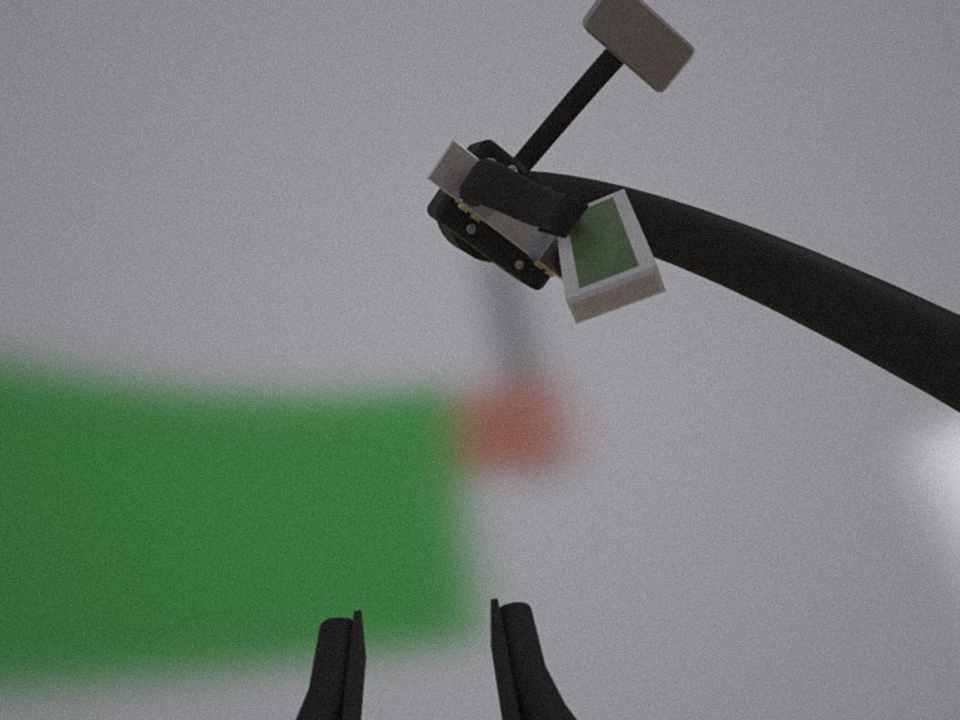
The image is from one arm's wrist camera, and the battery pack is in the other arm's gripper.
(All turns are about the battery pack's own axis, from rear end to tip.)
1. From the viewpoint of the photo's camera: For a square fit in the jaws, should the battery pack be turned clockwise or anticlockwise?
Anticlockwise
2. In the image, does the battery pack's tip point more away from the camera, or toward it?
Toward
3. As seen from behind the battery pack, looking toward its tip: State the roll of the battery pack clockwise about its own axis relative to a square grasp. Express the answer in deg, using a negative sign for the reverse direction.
-27
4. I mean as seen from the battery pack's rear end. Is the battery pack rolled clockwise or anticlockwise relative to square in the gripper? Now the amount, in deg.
27° anticlockwise
